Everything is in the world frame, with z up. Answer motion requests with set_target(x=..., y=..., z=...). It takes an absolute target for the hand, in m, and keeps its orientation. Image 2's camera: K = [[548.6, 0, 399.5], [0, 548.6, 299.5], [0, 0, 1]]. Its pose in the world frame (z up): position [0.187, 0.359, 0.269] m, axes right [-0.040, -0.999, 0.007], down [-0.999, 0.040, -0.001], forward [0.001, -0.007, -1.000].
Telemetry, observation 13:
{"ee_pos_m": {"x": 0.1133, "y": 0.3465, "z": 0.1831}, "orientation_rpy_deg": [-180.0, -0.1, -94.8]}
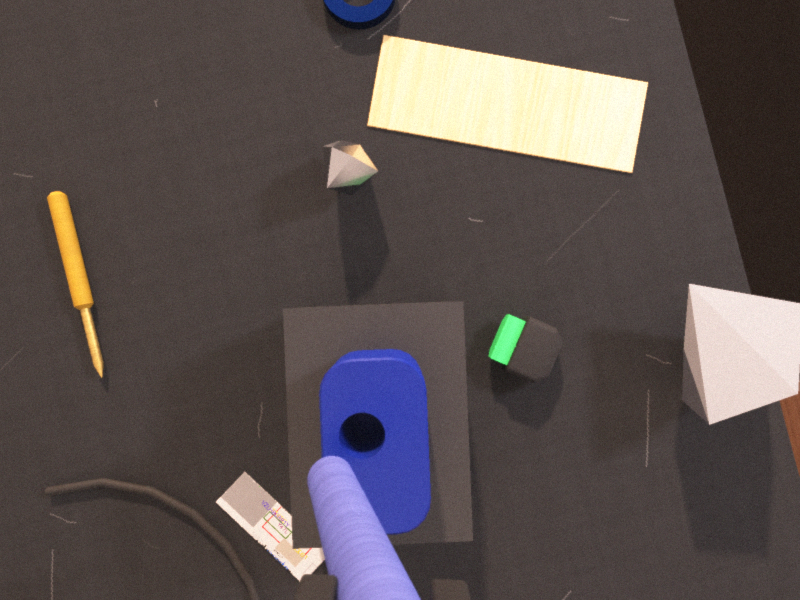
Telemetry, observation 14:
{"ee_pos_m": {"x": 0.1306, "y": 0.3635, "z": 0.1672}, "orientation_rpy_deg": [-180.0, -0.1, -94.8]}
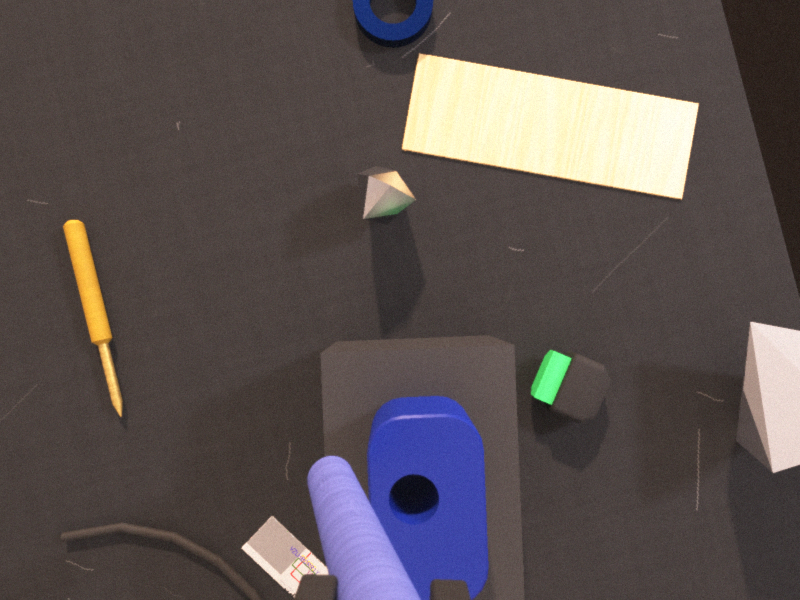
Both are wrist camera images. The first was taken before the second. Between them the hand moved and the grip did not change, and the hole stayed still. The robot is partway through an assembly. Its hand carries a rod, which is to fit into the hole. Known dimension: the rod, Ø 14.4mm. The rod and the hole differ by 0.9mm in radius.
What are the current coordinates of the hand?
{"x": 0.1306, "y": 0.3635, "z": 0.1672}

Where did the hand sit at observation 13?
{"x": 0.1133, "y": 0.3465, "z": 0.1831}

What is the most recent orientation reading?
[-180.0, -0.1, -94.8]

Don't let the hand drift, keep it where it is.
set_target(x=0.1306, y=0.3635, z=0.1672)
